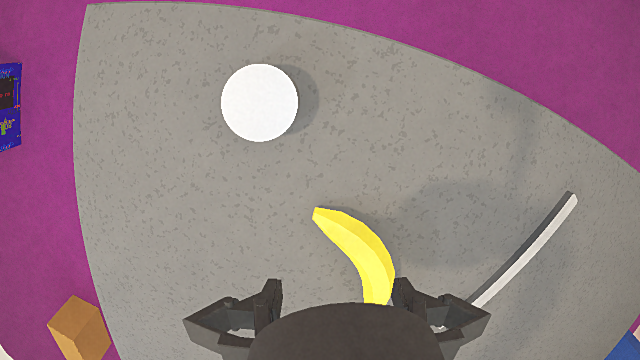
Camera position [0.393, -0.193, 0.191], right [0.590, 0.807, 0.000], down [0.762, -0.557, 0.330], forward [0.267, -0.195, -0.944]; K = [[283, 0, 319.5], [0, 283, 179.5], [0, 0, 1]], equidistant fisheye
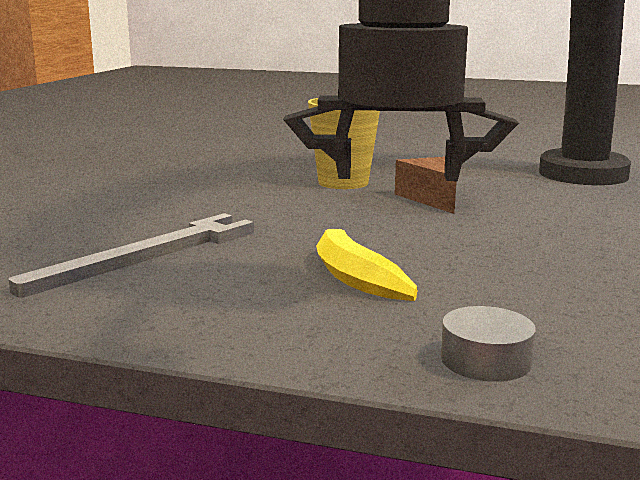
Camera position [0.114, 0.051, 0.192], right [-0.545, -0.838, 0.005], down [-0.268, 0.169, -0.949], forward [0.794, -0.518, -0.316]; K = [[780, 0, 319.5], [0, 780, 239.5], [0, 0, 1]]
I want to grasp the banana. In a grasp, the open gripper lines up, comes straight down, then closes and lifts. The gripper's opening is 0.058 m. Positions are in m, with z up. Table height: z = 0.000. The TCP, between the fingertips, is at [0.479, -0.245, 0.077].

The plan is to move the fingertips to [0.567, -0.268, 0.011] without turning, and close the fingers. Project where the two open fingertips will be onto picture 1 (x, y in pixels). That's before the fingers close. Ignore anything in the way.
[334, 310] and [399, 307]

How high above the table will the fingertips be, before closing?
0.011 m

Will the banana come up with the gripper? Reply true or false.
false

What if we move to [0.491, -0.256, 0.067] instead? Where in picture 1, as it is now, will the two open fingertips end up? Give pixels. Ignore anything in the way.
[283, 297] and [382, 296]

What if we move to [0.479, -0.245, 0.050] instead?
[287, 259] and [382, 258]

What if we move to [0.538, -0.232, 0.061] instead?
[358, 316] and [441, 309]

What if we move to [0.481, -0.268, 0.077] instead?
[253, 306] and [357, 308]
